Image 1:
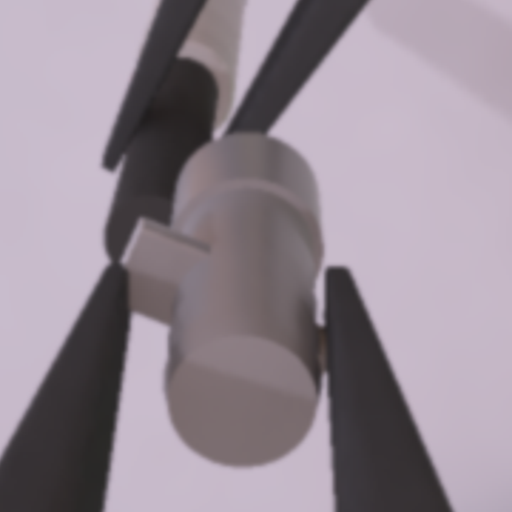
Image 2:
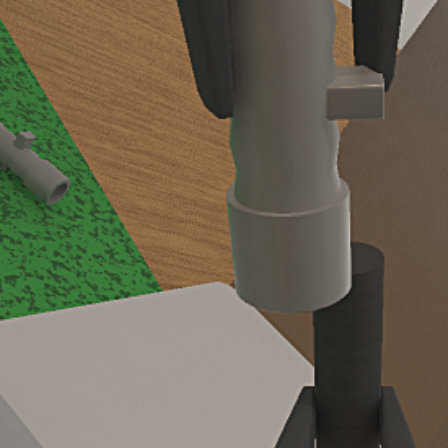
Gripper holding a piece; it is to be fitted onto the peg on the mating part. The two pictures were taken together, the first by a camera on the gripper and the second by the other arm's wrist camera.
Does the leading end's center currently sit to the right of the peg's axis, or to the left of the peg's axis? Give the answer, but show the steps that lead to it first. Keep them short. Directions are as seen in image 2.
Leading end at (293,285), peg at (348,257)
Gap along the axis ≈ 0.3 mm
Pushed straight on, it lands at (293,287)
Its miss has a component of 54.8 px to the left
Scale that way ≈ 6.72 px/mm
Offset = 54.8 / 6.72 = 8.2 mm
Answer: Left
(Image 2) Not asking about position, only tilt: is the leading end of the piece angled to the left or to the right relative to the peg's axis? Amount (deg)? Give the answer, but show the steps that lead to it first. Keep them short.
Leading end at (293,285)
30 mm back along its center line: (280,75)
If it were straight, that would be at (285,75)
The difference has a component of 5.3 px to the left
At about 7.93 px/mm, that's 5.3 / 7.93 = 0.7 mm
Its rear end leans asin(0.7 / 30) = 1° that way, so its leading end points to the right
Answer: Right, 1°
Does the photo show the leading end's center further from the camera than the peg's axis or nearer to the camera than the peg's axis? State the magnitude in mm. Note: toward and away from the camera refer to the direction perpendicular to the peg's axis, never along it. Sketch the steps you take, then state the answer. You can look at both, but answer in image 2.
Image 2: leading end at (293,285), peg at (348,257)
Image 1: leading end at (247,200), peg at (150,240)
Let g be the gap along the axis, d the offset away from image 2's camera, and s the offset to the right in image 2
s ≈ -8.2 mm
In image 2 it looks -4.1 mm out along the axis: 0.89 g + 0.45 d + 0.01 s = -4.1
In image 1 it looks -6.8 mm out along the axis: 0.39 g + 0.9 d - 0.2 s = -6.8
Solving: g = 0.3 mm, d = -9.5 mm
Answer: Nearer, 9.5 mm
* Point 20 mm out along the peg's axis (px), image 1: (135,313)
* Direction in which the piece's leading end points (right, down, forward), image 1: [0.03, -0.42, 0.91]
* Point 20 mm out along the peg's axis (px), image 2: (348,129)
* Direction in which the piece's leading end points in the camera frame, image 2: [0.01, 0.83, 0.56]
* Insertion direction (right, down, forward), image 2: [-0.01, 0.82, 0.57]
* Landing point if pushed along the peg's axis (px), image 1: (247,199)
